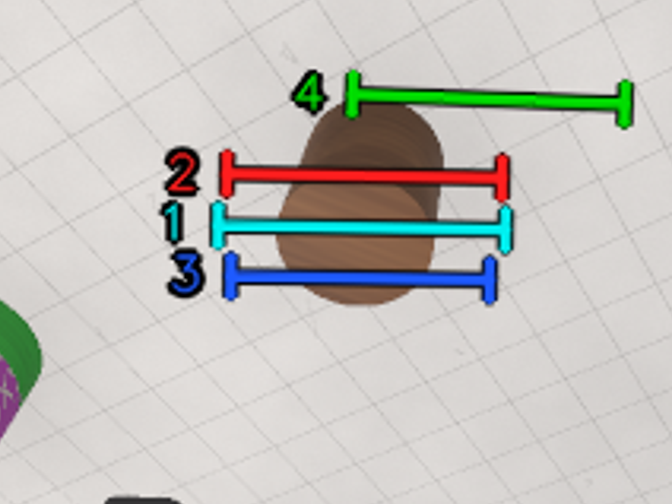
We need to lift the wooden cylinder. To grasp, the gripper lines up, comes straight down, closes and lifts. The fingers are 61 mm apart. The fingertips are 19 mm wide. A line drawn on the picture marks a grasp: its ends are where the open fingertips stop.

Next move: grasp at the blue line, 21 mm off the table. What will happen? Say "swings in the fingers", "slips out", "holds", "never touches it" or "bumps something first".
slips out
